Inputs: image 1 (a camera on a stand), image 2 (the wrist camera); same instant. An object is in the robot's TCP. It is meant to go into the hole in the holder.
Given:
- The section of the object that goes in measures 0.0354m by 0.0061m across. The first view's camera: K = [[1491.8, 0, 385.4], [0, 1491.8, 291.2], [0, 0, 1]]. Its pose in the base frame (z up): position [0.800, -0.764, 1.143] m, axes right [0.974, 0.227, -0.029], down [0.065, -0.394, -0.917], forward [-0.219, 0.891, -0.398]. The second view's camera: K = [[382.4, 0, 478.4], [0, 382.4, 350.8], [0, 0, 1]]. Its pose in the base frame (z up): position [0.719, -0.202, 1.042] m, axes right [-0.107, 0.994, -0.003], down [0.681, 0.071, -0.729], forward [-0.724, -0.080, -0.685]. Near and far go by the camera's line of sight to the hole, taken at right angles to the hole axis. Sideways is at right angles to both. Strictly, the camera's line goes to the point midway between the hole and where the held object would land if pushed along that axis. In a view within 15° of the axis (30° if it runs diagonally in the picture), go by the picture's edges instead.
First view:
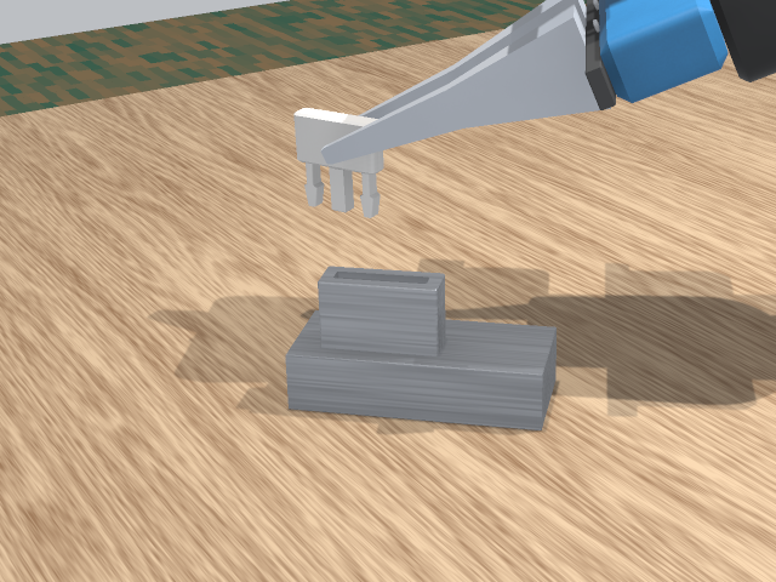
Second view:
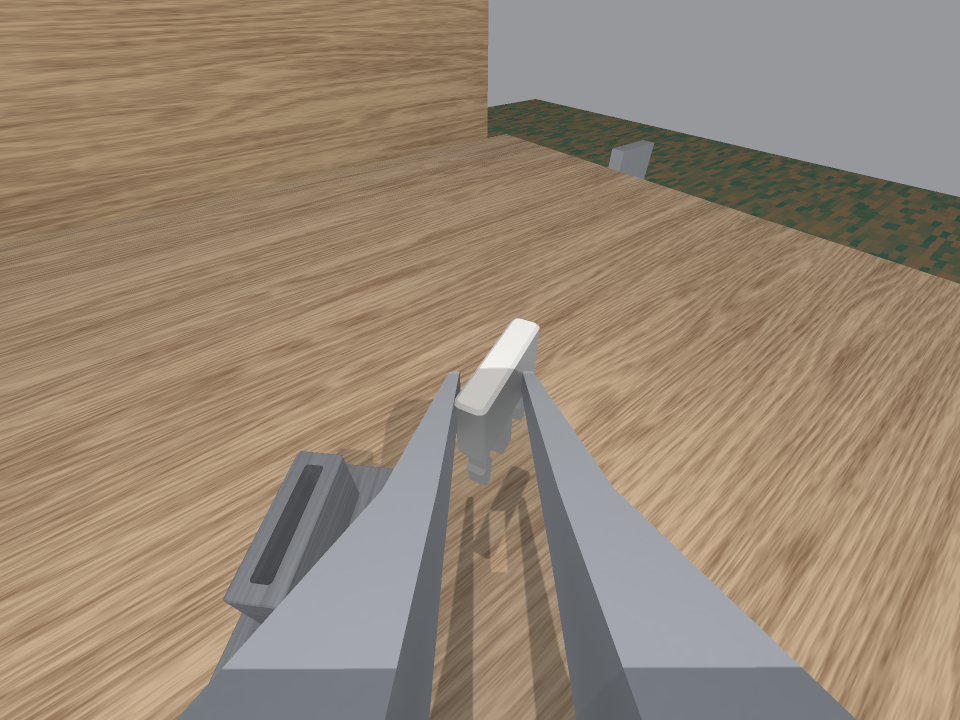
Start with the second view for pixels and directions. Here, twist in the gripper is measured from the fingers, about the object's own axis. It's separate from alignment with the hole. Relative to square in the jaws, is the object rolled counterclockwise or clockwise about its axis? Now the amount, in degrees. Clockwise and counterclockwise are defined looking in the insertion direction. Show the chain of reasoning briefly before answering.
Across its bottom, its midline runs from [490, 440] to [506, 447]
Square in the fingers, that would run from [489, 444] to [507, 444]
So it's rolled about 27° clockwise
=> clockwise, 27 degrees
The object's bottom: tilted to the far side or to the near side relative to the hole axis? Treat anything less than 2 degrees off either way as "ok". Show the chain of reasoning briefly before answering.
Bottom at [498, 444]
30 mm back along its center line: [500, 384]
If it were straight, that would be at [501, 386]
The difference has a component of 2.0 px to the far side
At about 2.79 px/mm, that's 2.0 / 2.79 = 0.7 mm
Its upper end leans asin(0.7 / 30) = 1° that way, so its bottom points to the near side
=> ok
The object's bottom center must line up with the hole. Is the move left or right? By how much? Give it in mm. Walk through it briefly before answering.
Bottom at [498, 444], hole at [290, 517]
Gap along the axis ≈ 2.9 mm
Pushed straight in, it lands at [498, 448]
Its miss has a component of 218.3 px right
Scale that way ≈ 3.19 px/mm
Offset = 218.3 / 3.19 = 68.4 mm
=> left, 68.4 mm
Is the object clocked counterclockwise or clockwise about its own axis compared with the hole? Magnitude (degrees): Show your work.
Across its bottom, its midline runs from [490, 440] to [506, 447]
Matched to the hole, that would run from [489, 443] to [507, 444]
So it's rolled about 21° clockwise
=> clockwise, 21 degrees
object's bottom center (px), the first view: [343, 209]
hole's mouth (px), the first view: [381, 277]
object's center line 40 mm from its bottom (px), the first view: [337, 117]
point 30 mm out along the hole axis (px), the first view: [378, 202]
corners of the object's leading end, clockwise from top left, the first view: [307, 205], [316, 200], [378, 213], [370, 218]
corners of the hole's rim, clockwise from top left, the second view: [305, 464], [324, 465], [271, 585], [248, 582]
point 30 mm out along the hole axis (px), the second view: [249, 466]
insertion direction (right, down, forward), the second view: [0.00, 0.73, 0.68]
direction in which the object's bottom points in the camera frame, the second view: [0.02, 0.74, 0.67]
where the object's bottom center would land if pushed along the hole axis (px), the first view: [343, 216]
